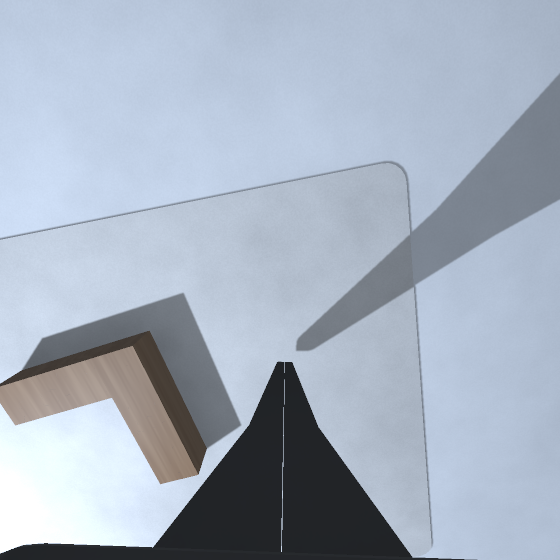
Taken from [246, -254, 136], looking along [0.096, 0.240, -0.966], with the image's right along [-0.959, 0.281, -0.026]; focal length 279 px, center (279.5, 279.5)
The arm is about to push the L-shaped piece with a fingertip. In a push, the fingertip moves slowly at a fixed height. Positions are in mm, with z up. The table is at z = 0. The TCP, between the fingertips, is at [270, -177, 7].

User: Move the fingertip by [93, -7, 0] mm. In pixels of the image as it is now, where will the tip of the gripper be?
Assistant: [118, 395]

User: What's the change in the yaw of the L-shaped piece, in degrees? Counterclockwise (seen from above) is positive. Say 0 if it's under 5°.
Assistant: 0

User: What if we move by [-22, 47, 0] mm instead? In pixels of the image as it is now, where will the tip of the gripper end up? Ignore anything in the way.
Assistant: [347, 429]
